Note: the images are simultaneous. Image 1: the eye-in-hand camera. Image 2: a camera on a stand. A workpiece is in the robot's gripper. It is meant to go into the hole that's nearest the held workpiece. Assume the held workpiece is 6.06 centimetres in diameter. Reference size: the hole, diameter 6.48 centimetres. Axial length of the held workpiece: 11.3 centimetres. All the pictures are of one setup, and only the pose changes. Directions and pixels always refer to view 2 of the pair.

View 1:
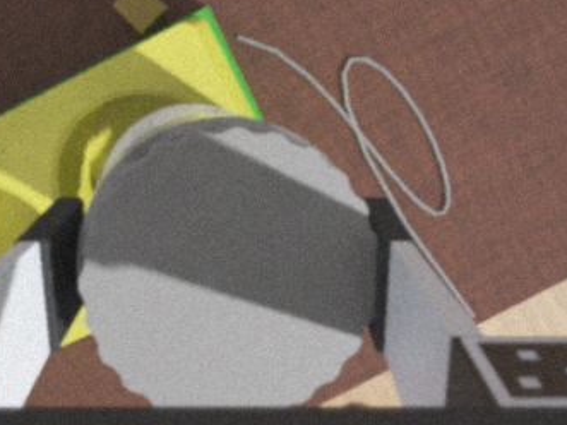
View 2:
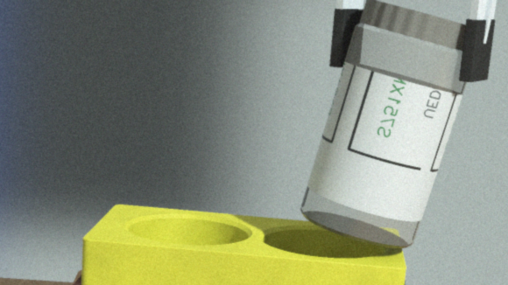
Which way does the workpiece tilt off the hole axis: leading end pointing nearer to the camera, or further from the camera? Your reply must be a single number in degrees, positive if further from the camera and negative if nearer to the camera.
-2.1
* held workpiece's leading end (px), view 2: (355, 229)
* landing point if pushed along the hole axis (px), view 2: (353, 246)
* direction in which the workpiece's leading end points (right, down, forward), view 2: [-0.26, 0.93, 0.25]

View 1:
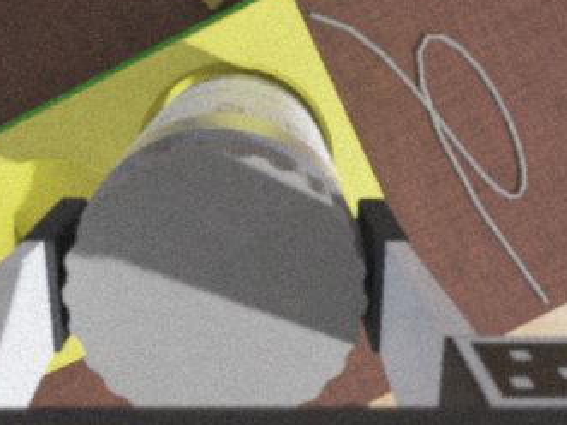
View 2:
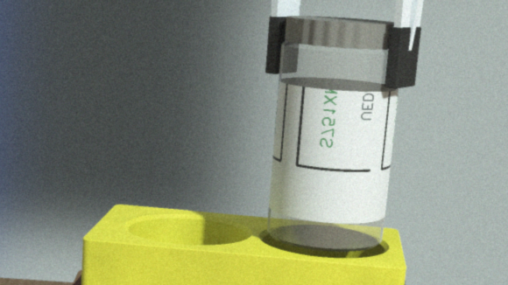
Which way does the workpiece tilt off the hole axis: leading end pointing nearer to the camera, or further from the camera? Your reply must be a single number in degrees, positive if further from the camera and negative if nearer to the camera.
0.0
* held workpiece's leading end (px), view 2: (323, 237)
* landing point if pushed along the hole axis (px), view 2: (323, 240)
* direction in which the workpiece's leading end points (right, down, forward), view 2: [-0.06, 0.96, 0.26]

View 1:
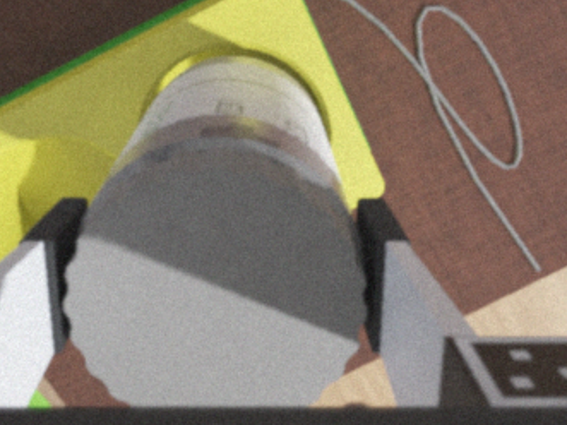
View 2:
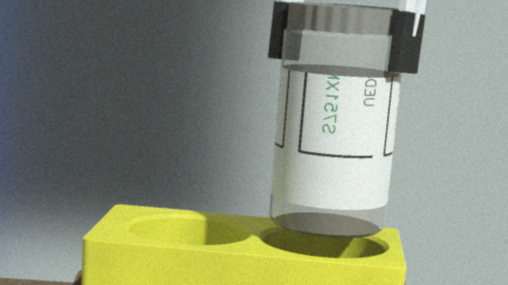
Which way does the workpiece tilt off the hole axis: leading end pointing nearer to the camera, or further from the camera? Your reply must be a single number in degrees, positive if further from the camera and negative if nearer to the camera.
0.0
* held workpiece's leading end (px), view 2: (325, 224)
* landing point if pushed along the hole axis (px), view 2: (324, 240)
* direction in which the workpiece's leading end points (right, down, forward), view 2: [-0.06, 0.96, 0.26]

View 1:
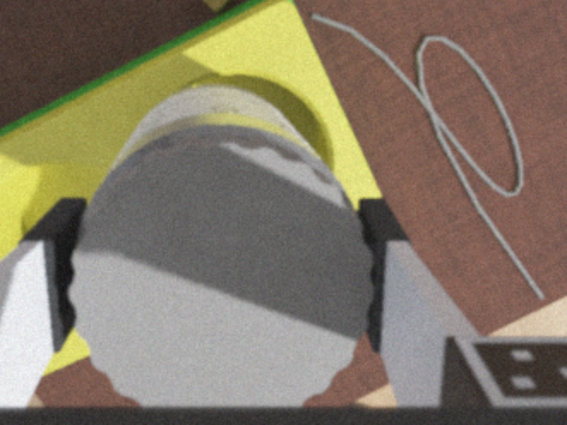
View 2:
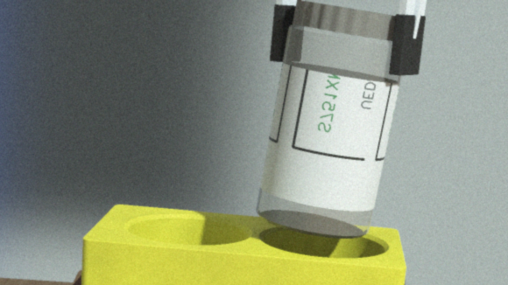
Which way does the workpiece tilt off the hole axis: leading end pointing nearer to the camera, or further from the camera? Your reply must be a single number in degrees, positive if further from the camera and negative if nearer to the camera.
-1.5
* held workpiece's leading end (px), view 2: (311, 223)
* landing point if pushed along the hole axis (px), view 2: (310, 238)
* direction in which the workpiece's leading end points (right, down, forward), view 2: [-0.16, 0.96, 0.24]

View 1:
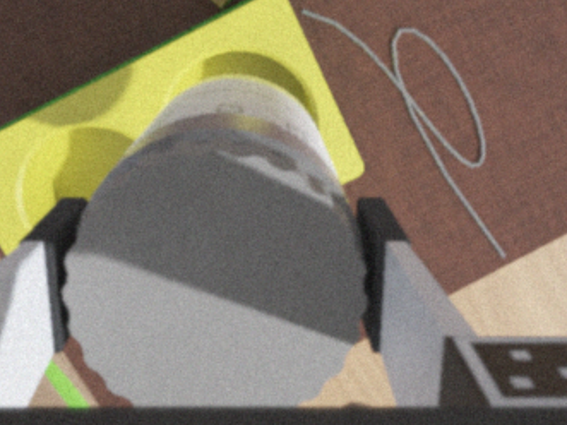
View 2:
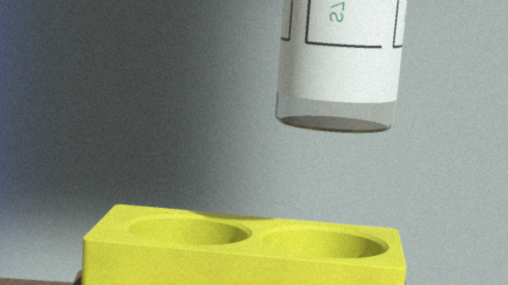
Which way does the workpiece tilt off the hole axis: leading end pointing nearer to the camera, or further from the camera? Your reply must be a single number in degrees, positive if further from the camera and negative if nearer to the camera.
0.4
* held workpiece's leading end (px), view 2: (333, 123)
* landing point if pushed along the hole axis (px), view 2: (322, 241)
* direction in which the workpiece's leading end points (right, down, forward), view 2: [-0.05, 0.96, 0.26]
